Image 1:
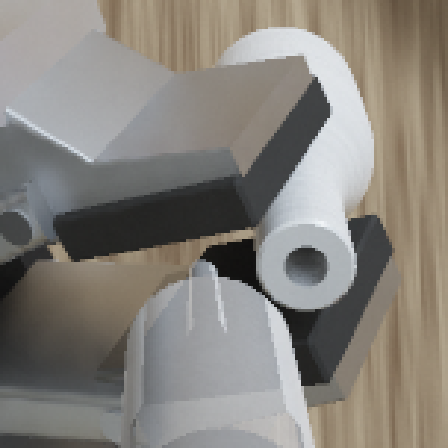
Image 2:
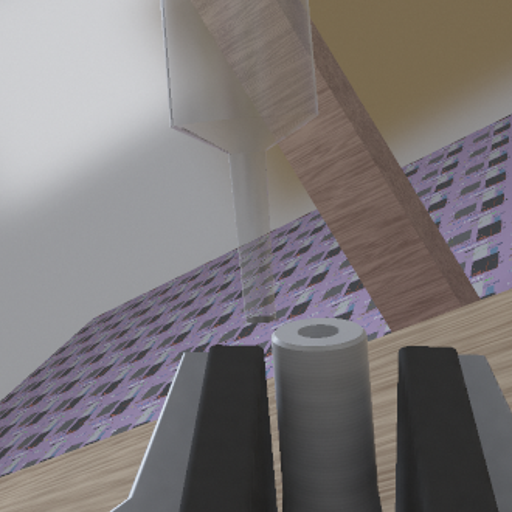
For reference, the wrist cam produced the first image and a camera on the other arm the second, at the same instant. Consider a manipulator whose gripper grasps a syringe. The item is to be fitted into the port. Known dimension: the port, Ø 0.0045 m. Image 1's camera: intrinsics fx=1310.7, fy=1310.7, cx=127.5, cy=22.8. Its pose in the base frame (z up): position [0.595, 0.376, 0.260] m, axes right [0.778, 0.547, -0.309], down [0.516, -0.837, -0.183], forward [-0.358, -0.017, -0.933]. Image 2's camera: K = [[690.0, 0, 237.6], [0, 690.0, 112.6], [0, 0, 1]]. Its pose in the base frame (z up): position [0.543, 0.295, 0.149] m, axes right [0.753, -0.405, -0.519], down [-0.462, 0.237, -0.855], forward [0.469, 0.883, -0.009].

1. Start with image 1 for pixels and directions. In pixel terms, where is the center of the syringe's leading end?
[202, 273]
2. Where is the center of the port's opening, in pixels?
[306, 266]
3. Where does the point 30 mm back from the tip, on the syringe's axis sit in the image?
[213, 416]
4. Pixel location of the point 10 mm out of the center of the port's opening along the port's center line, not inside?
[312, 308]
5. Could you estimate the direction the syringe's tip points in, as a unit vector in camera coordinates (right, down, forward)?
[0.03, -0.18, 0.98]
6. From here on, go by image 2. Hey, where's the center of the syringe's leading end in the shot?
[260, 319]
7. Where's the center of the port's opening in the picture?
[318, 331]
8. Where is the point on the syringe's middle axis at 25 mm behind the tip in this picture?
[239, 58]
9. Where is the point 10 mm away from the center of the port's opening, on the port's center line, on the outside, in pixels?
[311, 238]
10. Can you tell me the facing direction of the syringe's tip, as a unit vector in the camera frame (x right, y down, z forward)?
[0.08, 0.99, -0.06]
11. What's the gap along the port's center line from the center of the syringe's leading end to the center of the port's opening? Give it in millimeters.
4.3 mm
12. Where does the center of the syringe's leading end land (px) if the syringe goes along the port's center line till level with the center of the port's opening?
[264, 364]
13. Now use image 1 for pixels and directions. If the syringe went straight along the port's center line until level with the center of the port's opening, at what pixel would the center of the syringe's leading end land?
[203, 257]
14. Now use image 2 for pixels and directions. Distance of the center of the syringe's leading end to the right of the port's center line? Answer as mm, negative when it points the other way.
-5.7
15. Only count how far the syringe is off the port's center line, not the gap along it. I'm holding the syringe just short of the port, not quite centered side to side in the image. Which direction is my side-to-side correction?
Rightward.
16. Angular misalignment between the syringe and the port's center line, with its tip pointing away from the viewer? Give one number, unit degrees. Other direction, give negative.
-3.2
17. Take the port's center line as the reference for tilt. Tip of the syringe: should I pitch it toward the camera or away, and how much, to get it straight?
Away, 3.2°
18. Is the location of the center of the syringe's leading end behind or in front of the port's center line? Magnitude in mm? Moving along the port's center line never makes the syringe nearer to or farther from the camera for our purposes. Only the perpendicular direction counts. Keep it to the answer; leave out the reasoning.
In front, 9.0 mm
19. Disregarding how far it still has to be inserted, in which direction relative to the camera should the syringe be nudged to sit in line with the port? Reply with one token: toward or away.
away
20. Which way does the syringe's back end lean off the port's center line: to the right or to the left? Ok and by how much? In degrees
Left, 0.6°
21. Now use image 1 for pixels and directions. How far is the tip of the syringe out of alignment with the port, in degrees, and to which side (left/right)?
2.7 degrees, left
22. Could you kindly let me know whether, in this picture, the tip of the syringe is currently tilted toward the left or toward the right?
The tip is tilted toward the left.
